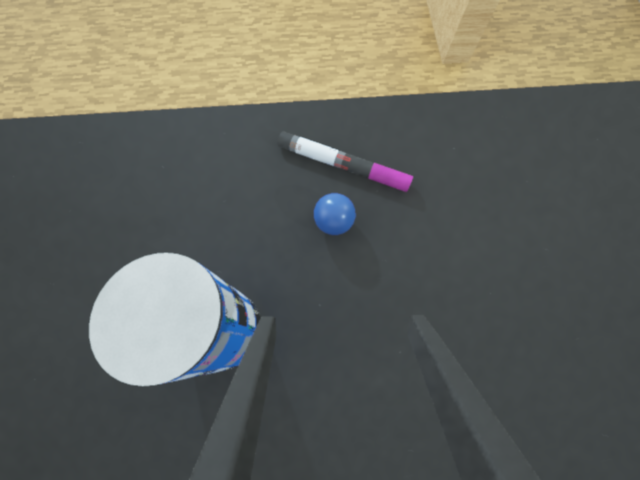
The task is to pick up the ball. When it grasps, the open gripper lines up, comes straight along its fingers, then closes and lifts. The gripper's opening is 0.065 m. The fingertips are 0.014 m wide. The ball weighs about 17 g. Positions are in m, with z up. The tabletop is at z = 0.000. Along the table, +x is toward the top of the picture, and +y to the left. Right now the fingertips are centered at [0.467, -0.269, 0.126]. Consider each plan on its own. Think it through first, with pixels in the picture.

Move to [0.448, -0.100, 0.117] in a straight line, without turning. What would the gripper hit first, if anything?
Path of the gripper's tip: [342, 325] to [5, 365]
Height above the table: 0.126 m to 0.117 m
After 0.027 m, a finger hits the can at [210, 342].
Answer: The can

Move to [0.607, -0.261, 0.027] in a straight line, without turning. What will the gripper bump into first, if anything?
Path of the gripper's tip: [342, 325] to [323, 177]
Height above the table: 0.126 m to 0.027 m
Nothing is in the way.
Answer: Nothing
